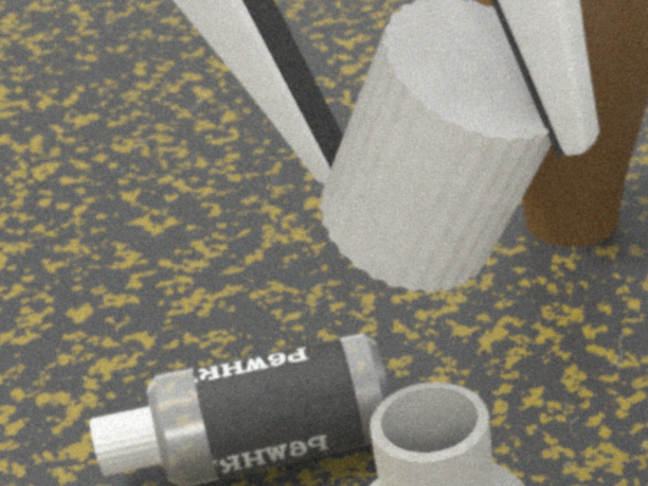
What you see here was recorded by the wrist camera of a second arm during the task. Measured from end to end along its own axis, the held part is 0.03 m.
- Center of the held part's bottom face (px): (407, 222)
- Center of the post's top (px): (429, 419)
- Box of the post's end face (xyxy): [370, 381, 488, 460]
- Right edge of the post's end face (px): (488, 411)
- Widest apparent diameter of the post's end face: 119 px
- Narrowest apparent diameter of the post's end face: 78 px
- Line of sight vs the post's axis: 47°
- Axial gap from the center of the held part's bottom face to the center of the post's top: 28.8 mm
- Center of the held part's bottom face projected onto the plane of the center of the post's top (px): (427, 380)
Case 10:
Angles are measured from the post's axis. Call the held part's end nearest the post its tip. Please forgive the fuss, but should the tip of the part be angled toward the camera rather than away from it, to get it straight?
Yes
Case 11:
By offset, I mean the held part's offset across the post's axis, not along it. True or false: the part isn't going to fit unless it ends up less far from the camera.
True
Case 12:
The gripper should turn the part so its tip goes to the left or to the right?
So the tip goes to the right.
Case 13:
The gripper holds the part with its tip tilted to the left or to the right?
The tip is tilted to the left.
